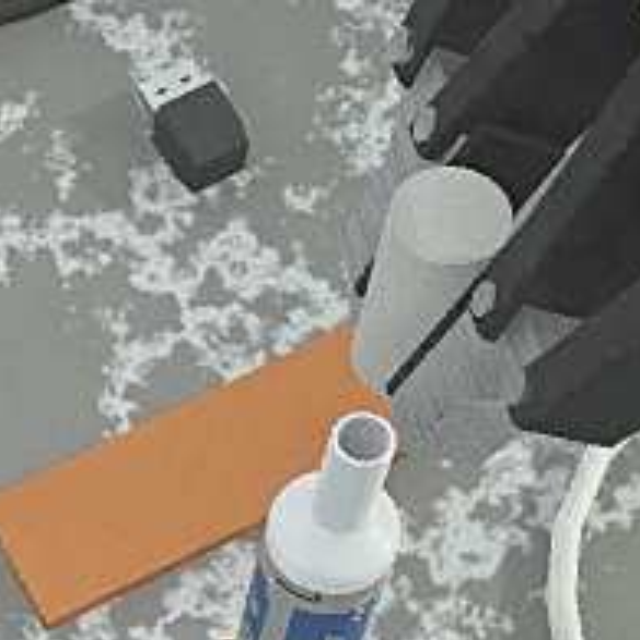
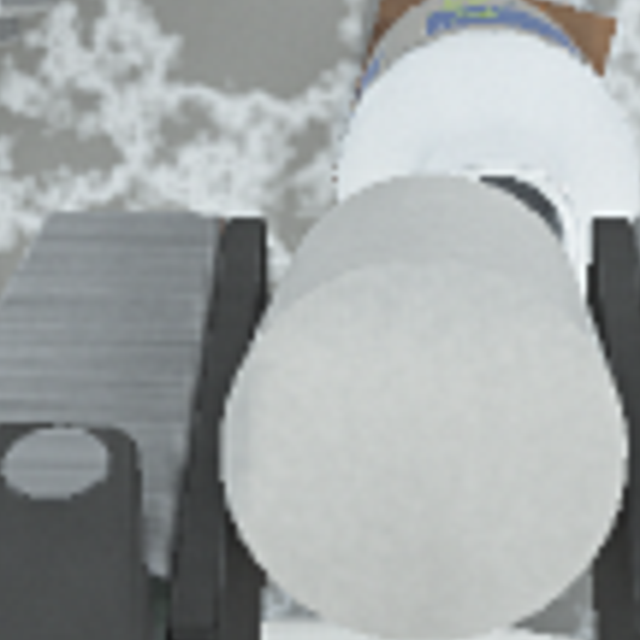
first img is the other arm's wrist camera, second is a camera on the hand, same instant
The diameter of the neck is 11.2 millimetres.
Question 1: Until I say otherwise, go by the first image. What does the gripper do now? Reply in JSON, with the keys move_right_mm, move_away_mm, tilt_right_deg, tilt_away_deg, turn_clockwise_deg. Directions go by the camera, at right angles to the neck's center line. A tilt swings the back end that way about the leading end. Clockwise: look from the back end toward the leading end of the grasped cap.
{"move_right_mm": -2.2, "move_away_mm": 3.9, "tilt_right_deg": 1, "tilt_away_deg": 1, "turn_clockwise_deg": 0}
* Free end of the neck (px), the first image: [363, 438]
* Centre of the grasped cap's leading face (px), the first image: [405, 357]
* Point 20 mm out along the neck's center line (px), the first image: [393, 350]
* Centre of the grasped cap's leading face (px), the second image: [430, 322]
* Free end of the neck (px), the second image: [498, 241]
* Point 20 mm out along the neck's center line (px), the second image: [508, 308]
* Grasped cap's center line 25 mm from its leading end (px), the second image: [424, 444]
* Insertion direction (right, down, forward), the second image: [0.00, -0.11, 0.99]
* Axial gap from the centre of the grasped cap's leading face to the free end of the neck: 23.5 mm
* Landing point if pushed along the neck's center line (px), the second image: [432, 241]
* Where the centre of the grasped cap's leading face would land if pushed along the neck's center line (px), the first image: [370, 460]
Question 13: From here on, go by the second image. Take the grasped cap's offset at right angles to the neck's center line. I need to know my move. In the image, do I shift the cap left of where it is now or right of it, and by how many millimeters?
Right of it, 4.5 mm
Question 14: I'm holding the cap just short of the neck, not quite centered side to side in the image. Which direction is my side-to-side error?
Leftward.
